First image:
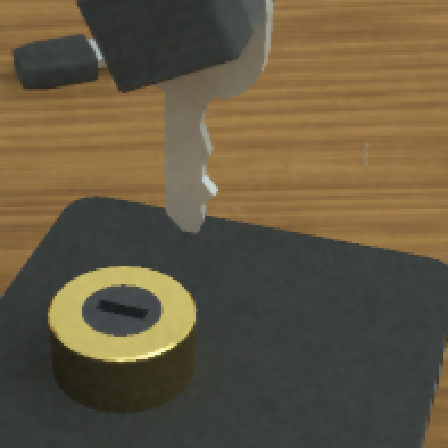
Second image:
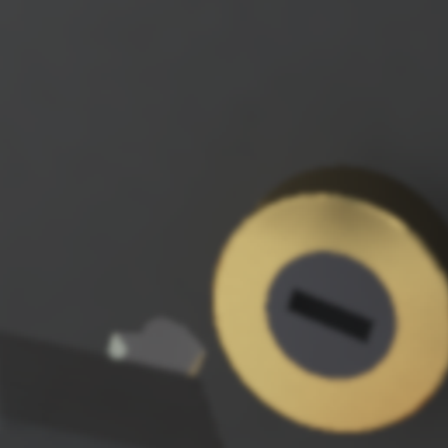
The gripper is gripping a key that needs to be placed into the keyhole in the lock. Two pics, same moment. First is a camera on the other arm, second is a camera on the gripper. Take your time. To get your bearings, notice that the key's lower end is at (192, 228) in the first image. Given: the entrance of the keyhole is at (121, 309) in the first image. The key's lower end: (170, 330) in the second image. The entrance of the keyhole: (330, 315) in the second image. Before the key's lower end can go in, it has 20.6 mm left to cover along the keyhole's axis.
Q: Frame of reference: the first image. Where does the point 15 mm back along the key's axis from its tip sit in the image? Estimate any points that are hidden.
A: (193, 148)

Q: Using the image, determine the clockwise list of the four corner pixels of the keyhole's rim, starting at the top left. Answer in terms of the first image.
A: (100, 300), (148, 310), (143, 320), (95, 309)

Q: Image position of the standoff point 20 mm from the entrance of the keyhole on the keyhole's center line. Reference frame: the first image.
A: (118, 216)

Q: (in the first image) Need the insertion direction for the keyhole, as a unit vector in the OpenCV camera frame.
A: [0.04, 0.75, 0.66]

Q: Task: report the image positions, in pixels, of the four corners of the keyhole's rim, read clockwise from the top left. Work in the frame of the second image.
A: (293, 287), (374, 320), (367, 343), (286, 309)

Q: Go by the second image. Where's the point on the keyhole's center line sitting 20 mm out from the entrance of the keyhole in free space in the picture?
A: (292, 383)

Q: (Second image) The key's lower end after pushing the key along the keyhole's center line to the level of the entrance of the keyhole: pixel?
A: (219, 266)

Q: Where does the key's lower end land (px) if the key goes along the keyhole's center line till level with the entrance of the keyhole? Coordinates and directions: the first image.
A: (190, 325)

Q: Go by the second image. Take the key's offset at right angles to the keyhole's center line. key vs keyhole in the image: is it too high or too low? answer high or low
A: high

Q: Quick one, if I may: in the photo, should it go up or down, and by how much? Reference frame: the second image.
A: Down, 3.8 mm

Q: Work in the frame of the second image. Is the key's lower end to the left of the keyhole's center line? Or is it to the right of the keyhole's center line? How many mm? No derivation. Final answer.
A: 12.3 mm left

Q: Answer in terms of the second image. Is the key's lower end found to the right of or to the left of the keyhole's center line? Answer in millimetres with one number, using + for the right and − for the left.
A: -12.3
